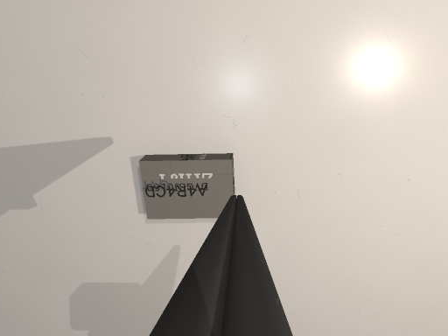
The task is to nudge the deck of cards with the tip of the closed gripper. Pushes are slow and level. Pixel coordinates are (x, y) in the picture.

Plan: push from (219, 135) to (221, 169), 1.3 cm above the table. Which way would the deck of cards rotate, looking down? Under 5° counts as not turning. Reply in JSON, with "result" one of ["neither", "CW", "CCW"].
{"result": "CW"}
